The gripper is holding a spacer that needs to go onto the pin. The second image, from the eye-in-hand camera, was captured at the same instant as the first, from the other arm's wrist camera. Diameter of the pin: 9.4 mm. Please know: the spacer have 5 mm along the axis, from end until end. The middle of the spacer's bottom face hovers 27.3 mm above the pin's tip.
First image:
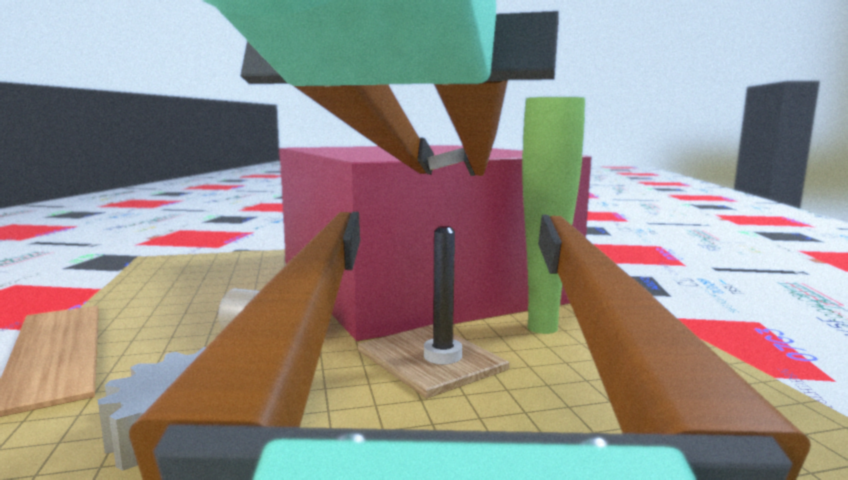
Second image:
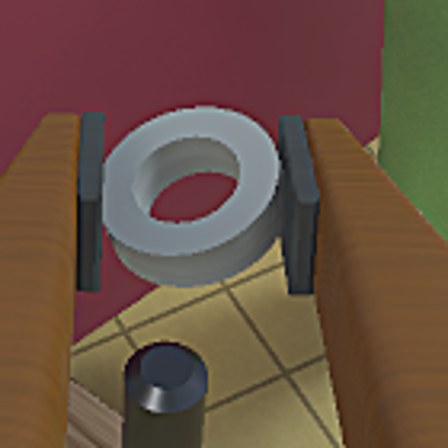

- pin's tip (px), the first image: [444, 227]
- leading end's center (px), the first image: [450, 164]
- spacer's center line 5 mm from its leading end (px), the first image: [447, 153]
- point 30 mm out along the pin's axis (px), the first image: [445, 157]
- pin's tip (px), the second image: [166, 367]
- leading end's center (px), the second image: [199, 213]
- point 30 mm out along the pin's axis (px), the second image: [177, 193]
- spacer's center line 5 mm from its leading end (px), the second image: [187, 182]
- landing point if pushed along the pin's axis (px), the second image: [187, 370]
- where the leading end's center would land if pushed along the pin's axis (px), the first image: [449, 227]

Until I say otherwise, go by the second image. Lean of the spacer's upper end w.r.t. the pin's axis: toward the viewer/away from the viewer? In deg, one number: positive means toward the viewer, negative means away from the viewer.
1

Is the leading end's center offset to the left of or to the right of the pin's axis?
right

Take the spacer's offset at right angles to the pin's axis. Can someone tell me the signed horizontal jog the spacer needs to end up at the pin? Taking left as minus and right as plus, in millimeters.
-2 mm

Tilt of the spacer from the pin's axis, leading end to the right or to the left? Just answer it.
right
